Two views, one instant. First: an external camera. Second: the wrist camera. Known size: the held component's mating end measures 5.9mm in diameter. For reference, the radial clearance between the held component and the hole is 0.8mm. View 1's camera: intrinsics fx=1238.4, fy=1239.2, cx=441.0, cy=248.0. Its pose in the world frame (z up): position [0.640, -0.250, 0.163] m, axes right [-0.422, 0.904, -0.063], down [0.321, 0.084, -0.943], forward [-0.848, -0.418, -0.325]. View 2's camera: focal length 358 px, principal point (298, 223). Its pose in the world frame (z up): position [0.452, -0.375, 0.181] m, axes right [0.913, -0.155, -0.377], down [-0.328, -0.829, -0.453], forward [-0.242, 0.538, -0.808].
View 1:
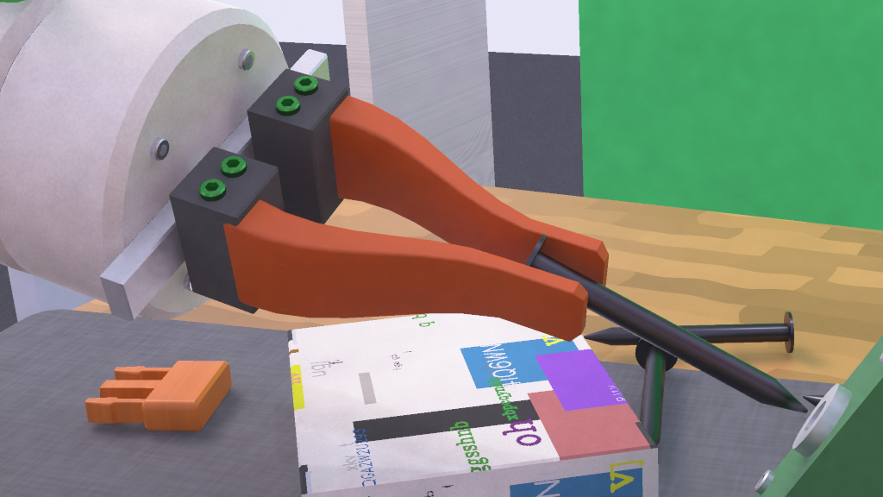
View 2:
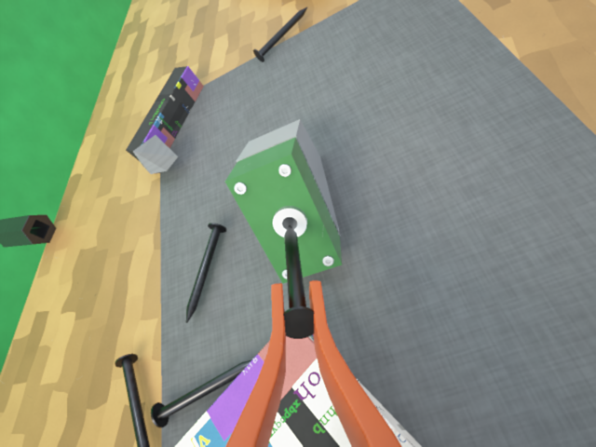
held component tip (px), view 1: (807, 411)
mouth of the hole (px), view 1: (815, 416)
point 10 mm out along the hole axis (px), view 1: (772, 387)
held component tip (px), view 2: (289, 225)
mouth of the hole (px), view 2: (289, 223)
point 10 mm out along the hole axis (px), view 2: (287, 234)
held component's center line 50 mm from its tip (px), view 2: (296, 295)
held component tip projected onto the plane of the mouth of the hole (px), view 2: (290, 224)
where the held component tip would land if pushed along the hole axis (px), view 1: (814, 416)
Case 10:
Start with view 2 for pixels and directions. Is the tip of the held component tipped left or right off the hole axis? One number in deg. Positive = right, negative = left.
-7
